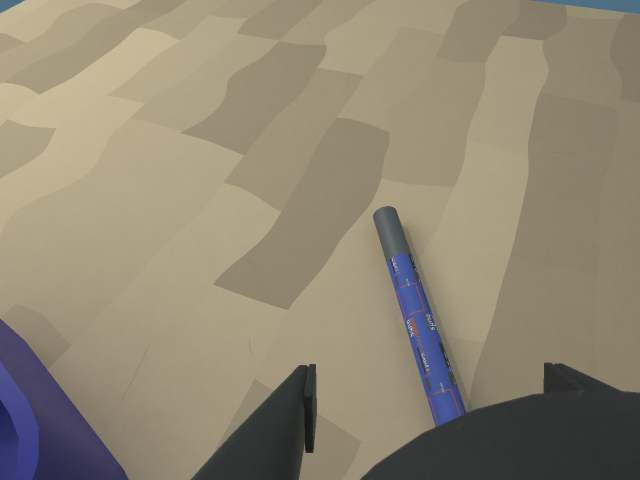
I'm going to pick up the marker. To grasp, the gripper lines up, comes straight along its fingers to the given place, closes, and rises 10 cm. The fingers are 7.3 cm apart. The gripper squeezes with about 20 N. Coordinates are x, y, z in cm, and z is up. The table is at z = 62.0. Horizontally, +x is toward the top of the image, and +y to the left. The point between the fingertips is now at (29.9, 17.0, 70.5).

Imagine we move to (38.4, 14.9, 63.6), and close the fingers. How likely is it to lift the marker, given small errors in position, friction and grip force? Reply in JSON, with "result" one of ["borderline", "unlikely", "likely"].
{"result": "borderline"}

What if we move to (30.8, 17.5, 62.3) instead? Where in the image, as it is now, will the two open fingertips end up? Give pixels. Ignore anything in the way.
(313, 438) and (468, 437)

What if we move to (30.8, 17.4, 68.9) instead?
(308, 380) and (508, 379)
